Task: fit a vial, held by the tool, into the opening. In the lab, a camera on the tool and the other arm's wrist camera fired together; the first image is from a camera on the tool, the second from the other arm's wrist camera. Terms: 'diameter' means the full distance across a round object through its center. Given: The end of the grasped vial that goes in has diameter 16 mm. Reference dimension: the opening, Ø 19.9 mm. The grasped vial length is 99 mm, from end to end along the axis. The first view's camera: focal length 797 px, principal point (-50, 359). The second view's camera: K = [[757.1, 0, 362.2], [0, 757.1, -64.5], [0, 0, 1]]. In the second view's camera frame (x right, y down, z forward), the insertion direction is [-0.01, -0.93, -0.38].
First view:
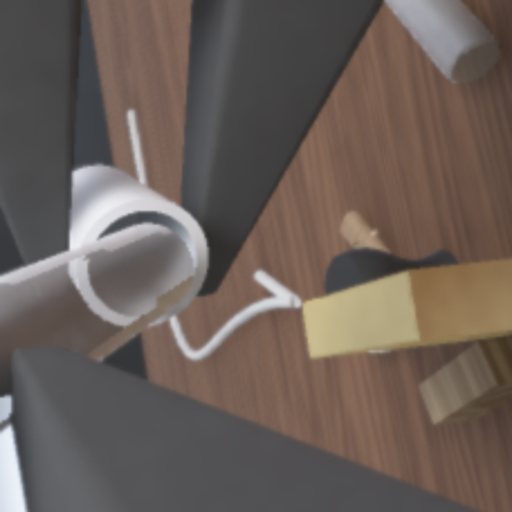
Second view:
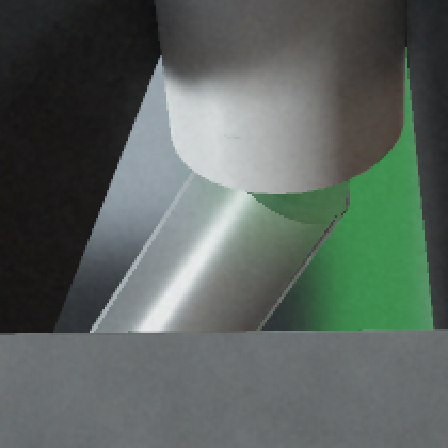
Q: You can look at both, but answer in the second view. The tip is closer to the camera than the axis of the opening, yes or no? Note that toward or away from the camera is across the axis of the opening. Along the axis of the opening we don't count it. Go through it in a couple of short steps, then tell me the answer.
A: The second view: tip at (290, 157), opening at (289, 114)
The first view: tip at (149, 268), opening at (142, 265)
Let g be the gap along the axis, d the offset away from the second view's camera, and s the offset to the right in the second view
s ≈ -0.1 mm
In the second view it looks 4.5 mm out along the axis: 0.82 g - 0.58 d = 4.5
In the first view it looks 1.3 mm out along the axis: 0.35 g + 0.58 d + 0.74 s = 1.3
Solving: g = 5.0 mm, d = -0.7 mm
Answer: Yes

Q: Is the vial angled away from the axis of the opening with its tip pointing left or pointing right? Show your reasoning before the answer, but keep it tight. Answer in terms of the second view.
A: Tip at (290, 157)
20 mm back along its center line: (202, 286)
If it were straight, that would be at (298, 297)
The difference has a component of 94.3 px left
At about 8.84 px/mm, that's 94.3 / 8.84 = 10.7 mm
Its tail end leans asin(10.7 / 20) = 32° that way, so its tip points right
Answer: Right

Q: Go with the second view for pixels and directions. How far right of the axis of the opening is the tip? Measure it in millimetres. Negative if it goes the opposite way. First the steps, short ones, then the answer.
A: Tip at (290, 157), opening at (289, 114)
Gap along the axis ≈ 5.0 mm
Pushed straight in, it lands at (288, 117)
Its miss has a component of 0.5 px left
Scale that way ≈ 9.67 px/mm
Offset = 0.5 / 9.67 = 0.1 mm
Answer: -0.1
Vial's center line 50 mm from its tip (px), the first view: (24, 336)
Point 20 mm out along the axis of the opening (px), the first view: (172, 296)
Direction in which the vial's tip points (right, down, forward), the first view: [0.52, -0.26, 0.82]
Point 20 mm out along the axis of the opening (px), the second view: (296, 260)
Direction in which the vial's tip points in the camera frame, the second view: [0.52, -0.81, -0.27]
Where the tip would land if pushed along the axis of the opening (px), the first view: (142, 261)
